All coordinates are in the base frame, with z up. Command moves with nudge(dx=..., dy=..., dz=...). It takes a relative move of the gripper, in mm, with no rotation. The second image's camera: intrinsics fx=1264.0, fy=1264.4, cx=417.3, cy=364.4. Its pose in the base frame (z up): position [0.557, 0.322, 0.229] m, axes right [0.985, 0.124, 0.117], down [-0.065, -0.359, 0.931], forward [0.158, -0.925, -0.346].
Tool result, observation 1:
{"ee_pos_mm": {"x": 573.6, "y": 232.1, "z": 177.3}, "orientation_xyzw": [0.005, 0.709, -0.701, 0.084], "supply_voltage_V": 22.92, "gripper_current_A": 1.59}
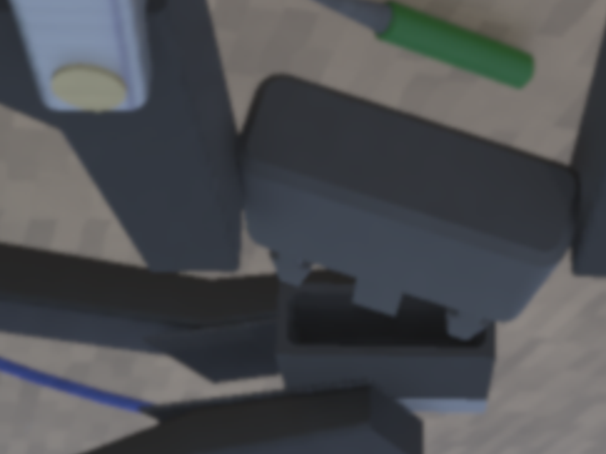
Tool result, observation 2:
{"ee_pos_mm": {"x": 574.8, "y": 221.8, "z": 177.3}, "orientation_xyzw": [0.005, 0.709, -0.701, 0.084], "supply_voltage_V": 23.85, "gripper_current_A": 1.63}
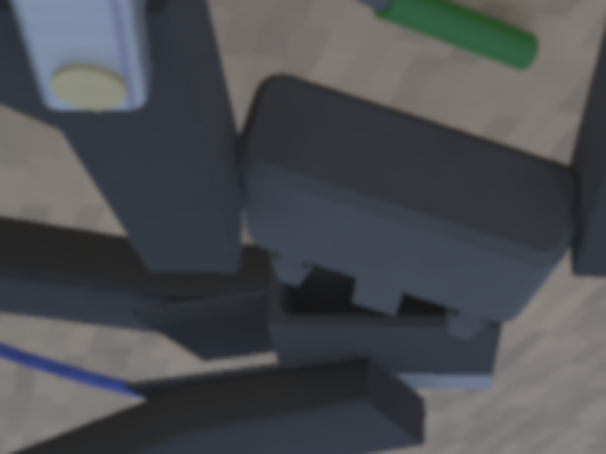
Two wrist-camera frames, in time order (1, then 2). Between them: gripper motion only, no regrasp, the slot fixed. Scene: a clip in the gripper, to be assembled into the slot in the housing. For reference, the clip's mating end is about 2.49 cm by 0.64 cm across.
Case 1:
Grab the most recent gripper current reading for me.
1.63 A
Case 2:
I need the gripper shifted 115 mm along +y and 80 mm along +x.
nudge(dx=80.0, dy=115.0, dz=0.0)
